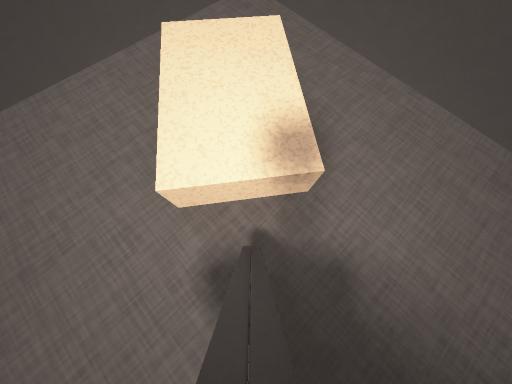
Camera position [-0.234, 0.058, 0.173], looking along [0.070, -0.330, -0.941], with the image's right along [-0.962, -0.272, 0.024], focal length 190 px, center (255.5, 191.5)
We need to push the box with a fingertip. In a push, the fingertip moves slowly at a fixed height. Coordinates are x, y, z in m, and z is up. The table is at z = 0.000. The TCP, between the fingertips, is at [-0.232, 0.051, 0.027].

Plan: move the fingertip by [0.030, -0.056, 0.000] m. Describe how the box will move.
It slides along with almost no turn.

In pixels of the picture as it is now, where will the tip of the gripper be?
[235, 172]
